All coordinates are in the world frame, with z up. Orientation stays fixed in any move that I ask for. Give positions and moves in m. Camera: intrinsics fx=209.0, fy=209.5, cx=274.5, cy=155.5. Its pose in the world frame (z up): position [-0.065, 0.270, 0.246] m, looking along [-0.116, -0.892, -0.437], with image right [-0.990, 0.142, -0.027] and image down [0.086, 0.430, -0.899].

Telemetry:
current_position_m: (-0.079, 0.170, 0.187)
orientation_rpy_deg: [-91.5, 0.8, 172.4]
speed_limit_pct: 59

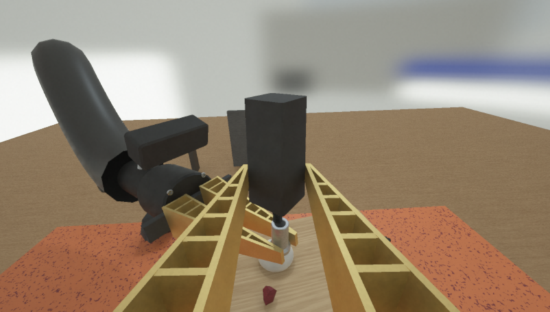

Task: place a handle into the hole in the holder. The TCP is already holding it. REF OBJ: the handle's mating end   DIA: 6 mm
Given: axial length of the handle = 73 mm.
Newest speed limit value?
59%

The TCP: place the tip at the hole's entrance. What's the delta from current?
(-0.002, -0.003, -0.005)

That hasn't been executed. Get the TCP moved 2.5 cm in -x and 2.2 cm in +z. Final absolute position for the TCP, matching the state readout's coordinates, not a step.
(-0.104, 0.170, 0.209)
